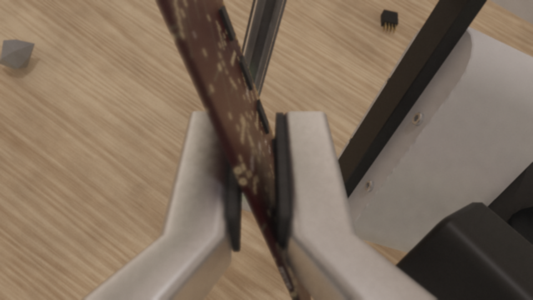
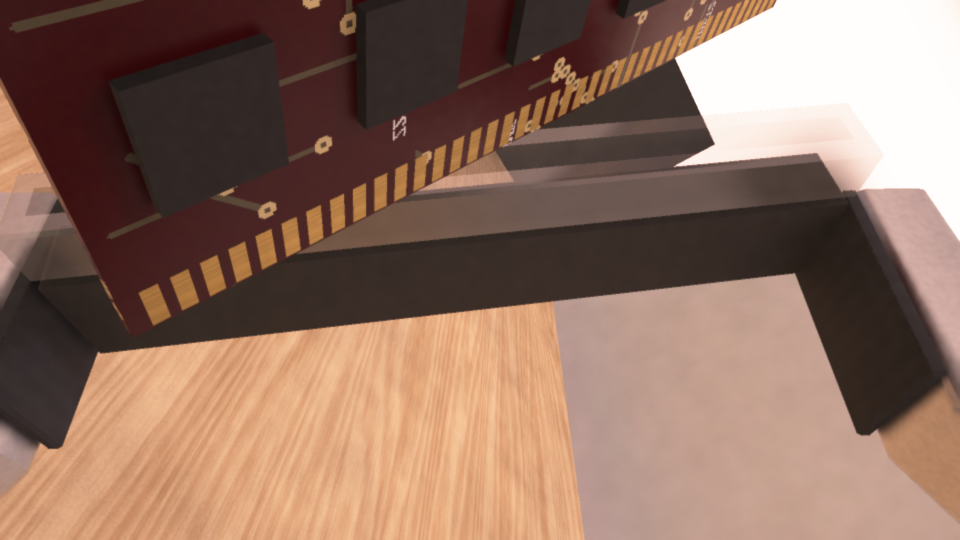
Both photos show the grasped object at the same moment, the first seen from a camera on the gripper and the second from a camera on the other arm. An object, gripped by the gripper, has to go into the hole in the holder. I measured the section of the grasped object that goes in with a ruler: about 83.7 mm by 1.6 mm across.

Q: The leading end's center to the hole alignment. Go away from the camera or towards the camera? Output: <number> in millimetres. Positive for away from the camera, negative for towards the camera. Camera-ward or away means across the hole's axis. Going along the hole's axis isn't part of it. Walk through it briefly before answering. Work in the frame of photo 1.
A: Photo 1: leading end at [252, 85], hole at [246, 101]
Photo 2: leading end at [553, 114], hole at [465, 162]
Let g be the gap along the axis, d the offset away from photo 1's camera, and s the offset to the right in photo 1
s ≈ 2.2 mm
In photo 1 it looks -5.1 mm out along the axis: 0.45 g + 0.89 d - 0.02 s = -5.1
In photo 2 it looks 4.6 mm out along the axis: 0.71 g - 0.25 d - 0.66 s = 4.6
Solving: g = 5.5 mm, d = -8.5 mm
Answer: 8.5
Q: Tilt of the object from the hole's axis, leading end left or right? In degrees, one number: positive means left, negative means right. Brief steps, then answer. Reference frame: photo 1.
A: Leading end at [252, 85]
50 mm back along its center line: [249, 158]
If it were straight, that would be at [253, 184]
The difference has a component of 4.7 px left
At about 4.82 px/mm, that's 4.7 / 4.82 = 1.0 mm
Its rear end leans asin(1.0 / 50) = 1° that way, so its leading end points right
Answer: -1
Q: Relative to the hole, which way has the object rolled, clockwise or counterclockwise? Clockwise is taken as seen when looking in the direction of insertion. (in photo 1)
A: Counterclockwise
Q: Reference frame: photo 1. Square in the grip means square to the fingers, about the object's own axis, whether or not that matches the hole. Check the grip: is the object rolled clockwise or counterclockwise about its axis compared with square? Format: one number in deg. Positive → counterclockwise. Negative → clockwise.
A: 20
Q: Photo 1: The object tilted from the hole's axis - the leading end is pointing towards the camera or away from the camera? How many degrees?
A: Away, 7°
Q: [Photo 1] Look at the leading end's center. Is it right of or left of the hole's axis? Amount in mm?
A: Right, 2.2 mm
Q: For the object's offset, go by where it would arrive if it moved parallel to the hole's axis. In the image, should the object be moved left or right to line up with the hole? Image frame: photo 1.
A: Left
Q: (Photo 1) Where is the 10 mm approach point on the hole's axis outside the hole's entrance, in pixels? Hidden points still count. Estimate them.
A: [245, 115]
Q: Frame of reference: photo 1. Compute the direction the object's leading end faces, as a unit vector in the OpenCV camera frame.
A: [-0.03, -0.45, 0.89]
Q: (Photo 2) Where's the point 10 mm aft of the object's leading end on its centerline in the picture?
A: [578, 21]
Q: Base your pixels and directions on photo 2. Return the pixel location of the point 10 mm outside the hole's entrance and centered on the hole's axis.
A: [464, 84]
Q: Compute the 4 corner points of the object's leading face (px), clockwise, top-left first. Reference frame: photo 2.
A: [151, 309], [755, 6], [765, 12], [162, 324]
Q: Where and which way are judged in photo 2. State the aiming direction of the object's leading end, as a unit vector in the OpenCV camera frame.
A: [-0.14, 0.63, 0.77]
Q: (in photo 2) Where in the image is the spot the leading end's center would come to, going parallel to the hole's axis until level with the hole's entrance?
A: [548, 155]
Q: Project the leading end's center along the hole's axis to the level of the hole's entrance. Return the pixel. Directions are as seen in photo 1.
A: [252, 78]
